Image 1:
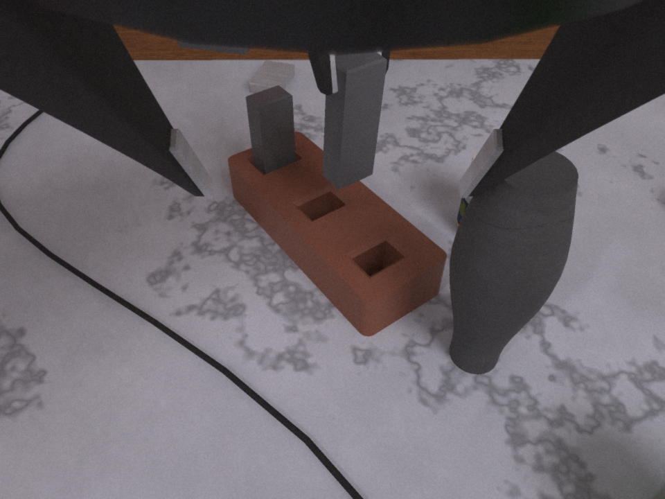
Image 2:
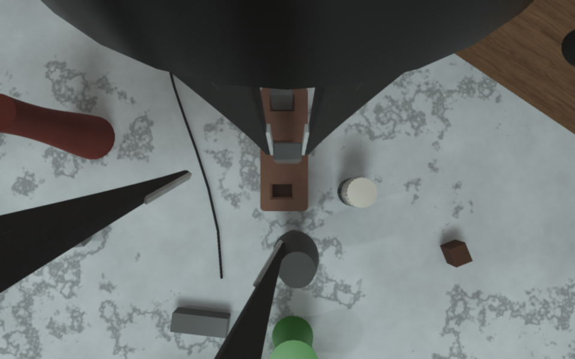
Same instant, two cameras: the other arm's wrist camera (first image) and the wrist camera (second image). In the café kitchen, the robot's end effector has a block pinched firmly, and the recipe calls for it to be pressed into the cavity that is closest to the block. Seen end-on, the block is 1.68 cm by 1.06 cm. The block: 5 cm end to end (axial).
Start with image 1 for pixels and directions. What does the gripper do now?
Tilt the block's upper end 2° left and 3° away from the camera, pivoting on its lower end. Shift the block 10 mm left and 7 mm away from the camera. Then push it straight in.
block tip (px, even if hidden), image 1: [347, 176]
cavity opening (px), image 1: [321, 202]
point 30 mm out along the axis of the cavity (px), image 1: [321, 143]
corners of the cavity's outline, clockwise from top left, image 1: [297, 203], [330, 187], [346, 201], [312, 217]
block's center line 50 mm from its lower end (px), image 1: [357, 58]
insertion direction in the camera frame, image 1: [-0.01, 0.70, 0.72]
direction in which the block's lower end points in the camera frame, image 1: [-0.05, 0.66, 0.75]
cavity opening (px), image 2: [282, 146]
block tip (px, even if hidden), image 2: [287, 157]
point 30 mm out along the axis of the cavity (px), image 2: [281, 139]
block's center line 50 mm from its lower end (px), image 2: [287, 151]
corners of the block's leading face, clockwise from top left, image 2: [277, 151], [297, 151], [297, 162], [277, 162]
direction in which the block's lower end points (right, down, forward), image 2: [0.00, -0.02, 1.00]
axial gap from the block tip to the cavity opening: 20 mm
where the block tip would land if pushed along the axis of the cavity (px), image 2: [287, 159]
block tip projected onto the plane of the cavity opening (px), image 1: [346, 213]
